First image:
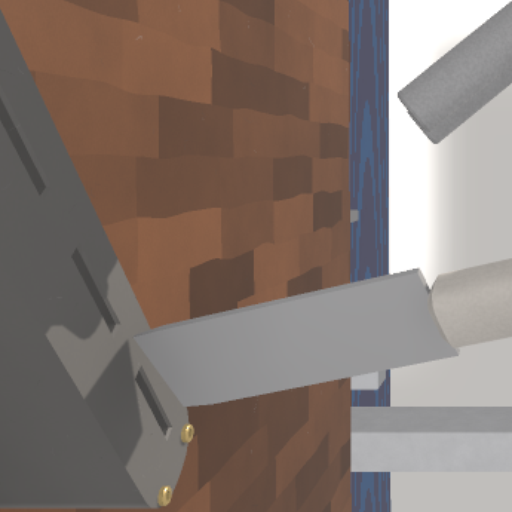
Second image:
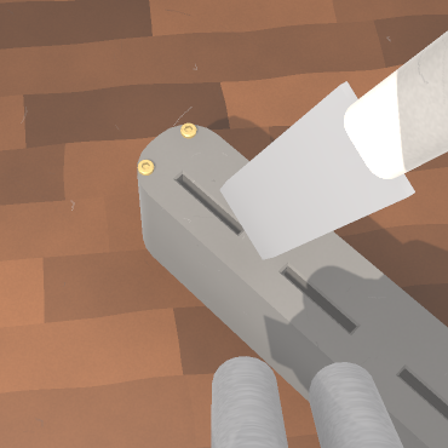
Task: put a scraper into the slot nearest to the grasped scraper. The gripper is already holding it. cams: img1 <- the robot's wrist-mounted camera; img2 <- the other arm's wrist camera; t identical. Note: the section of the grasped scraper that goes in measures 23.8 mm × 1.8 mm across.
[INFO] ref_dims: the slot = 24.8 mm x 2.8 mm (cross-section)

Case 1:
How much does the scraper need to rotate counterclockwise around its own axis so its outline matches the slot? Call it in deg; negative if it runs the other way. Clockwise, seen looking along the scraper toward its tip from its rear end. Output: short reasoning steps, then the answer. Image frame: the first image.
Across its tip, its midline runs from (134, 336) to (184, 405)
Matched to the slot, that would run from (129, 342) to (188, 398)
So it's rolled about 11° clockwise
=> +11
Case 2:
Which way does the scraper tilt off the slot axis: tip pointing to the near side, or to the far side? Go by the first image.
Far side
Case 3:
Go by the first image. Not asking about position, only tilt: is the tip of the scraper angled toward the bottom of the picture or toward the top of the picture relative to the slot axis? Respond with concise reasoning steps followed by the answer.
Tip at (159, 371)
50 mm back along its center line: (348, 331)
If it were straight, that would be at (371, 371)
The difference has a component of 37.4 px toward the top of the picture
At about 4.46 px/mm, that's 37.4 / 4.46 = 8.4 mm
Its rear end leans asin(8.4 / 50) = 10° that way, so its tip points toward the bottom of the picture
=> Down
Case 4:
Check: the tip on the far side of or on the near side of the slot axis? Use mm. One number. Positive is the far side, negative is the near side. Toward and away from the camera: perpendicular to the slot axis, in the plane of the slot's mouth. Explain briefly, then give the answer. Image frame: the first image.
The first image: tip at (159, 371), slot at (154, 404)
The second image: tip at (242, 224), slot at (210, 202)
Let g be the gap along the axis, d the offset away from the first image's camera, and s the offset downward in the first image
s ≈ -7.6 mm
In the first image it looks 0.4 mm out along the axis: 0.92 g + 0.4 d + 0.01 s = 0.4
In the second image it looks 9.5 mm across the axis (right is positive): -1.0 d + 0.06 s = 9.5
Solving: g = 4.8 mm, d = -10.0 mm
=> -10.0
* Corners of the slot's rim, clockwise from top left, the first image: (141, 368), (170, 427), (167, 437), (136, 378)
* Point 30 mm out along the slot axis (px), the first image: (276, 404)
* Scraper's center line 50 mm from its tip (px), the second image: (323, 173)
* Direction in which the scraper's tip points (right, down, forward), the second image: [-0.24, 0.16, 0.96]
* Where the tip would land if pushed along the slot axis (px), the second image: (240, 231)
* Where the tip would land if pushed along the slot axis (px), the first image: (139, 371)
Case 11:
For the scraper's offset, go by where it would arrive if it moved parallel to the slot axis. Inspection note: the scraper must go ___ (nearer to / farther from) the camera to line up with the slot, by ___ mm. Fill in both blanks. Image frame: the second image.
Farther from, 7.6 mm
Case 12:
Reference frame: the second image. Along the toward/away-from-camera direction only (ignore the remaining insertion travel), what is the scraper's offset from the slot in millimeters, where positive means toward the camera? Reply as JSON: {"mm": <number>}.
{"mm": 7.6}
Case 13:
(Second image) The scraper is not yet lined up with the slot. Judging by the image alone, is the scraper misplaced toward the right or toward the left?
Toward the right
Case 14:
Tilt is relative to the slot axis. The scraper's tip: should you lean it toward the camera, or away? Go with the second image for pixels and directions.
toward
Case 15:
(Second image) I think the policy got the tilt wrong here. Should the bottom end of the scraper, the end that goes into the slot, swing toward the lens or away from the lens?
toward
